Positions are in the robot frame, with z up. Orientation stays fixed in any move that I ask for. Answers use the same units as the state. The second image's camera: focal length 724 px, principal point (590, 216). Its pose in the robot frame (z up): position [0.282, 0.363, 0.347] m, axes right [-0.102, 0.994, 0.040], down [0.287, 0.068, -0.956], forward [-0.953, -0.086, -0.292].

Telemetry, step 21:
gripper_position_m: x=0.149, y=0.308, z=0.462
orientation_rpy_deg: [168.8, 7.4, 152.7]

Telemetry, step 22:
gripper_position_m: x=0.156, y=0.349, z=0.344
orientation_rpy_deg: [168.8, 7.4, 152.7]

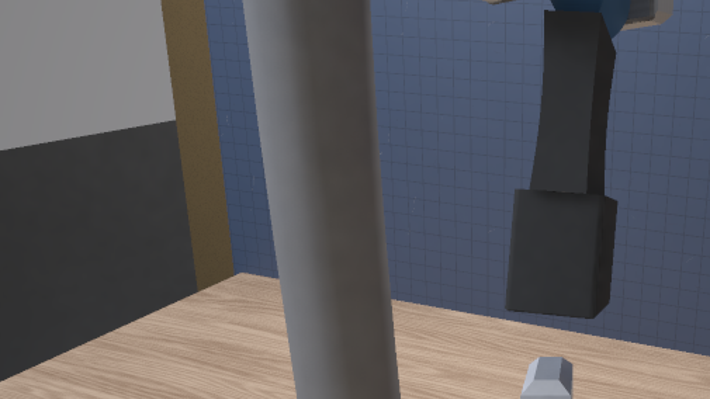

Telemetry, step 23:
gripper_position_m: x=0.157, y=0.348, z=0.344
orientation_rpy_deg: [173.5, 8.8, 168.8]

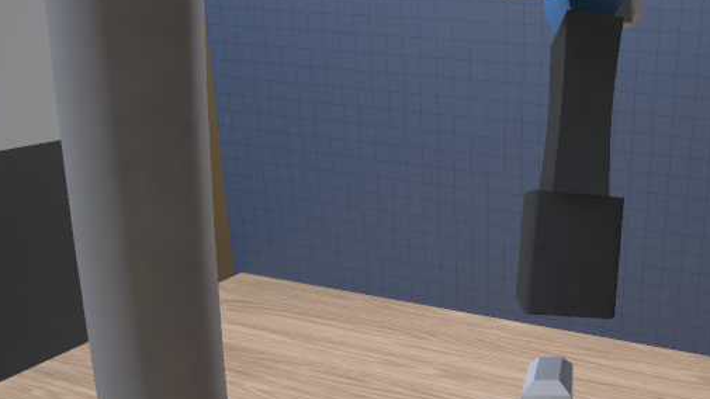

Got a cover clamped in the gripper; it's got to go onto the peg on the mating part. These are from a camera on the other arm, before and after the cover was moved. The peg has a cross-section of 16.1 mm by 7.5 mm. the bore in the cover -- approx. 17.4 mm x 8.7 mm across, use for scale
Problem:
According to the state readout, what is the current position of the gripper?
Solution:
x=0.157, y=0.348, z=0.344
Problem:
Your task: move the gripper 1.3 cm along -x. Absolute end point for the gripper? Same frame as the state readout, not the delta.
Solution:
x=0.144, y=0.348, z=0.344
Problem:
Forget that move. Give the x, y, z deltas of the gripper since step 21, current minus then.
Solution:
x=0.008, y=0.040, z=-0.118
